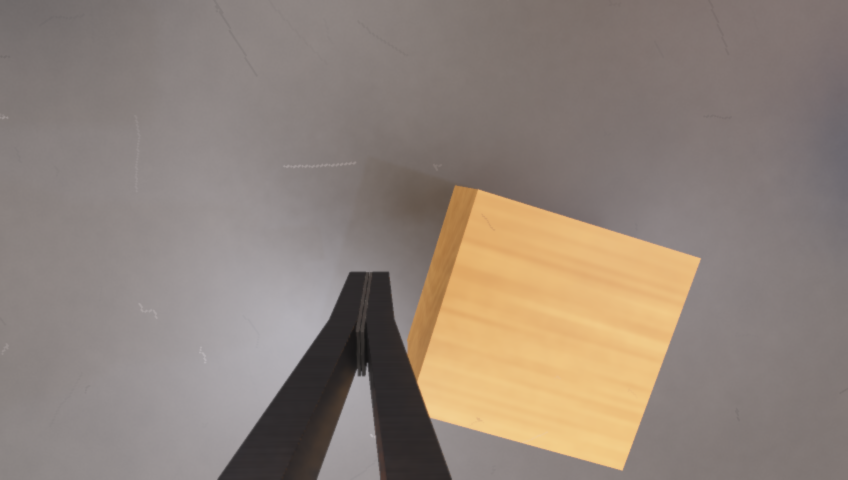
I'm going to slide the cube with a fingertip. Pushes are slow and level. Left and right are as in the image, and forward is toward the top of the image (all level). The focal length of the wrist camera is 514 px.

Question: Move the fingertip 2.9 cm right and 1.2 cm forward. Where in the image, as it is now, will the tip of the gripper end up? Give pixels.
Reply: (473, 248)

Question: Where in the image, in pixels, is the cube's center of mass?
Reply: (526, 306)

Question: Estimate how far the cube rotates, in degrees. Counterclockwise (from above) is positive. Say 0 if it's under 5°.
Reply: -16

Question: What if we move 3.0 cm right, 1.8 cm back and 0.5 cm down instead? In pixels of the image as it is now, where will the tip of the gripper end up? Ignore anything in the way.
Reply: (474, 345)

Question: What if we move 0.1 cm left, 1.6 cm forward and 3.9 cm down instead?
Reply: (375, 220)

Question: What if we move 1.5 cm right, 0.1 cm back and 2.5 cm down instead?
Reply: (420, 276)

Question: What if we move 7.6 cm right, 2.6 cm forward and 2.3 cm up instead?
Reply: (693, 199)

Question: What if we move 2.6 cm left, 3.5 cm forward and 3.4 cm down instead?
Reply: (297, 165)

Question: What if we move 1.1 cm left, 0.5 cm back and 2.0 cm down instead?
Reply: (339, 292)

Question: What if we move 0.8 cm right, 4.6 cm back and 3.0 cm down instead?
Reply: (400, 401)
